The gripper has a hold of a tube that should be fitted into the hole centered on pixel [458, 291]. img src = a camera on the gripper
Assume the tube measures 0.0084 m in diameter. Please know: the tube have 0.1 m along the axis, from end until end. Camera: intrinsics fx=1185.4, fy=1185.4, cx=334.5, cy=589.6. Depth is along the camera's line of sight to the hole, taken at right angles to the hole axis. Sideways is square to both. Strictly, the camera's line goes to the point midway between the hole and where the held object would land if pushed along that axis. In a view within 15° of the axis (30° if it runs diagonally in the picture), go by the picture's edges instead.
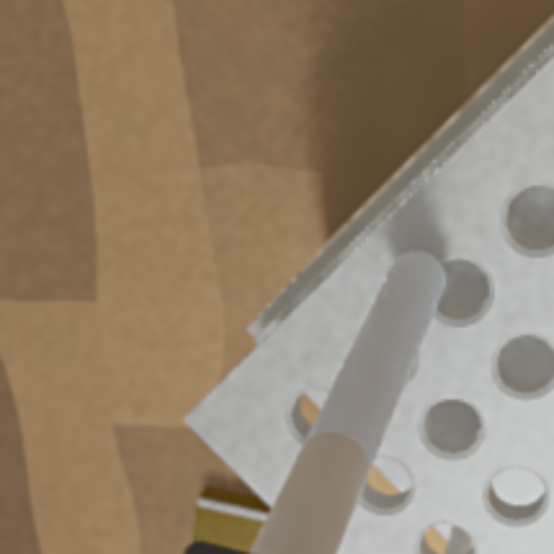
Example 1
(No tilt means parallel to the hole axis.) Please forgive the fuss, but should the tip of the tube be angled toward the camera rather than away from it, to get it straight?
No
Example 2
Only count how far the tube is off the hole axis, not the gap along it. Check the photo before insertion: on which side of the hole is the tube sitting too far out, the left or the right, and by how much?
The left, 6.3 mm
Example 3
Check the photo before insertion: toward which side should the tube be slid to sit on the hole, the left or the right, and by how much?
The right, 6.3 mm
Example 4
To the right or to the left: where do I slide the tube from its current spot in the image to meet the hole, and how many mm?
To the right, 6.3 mm
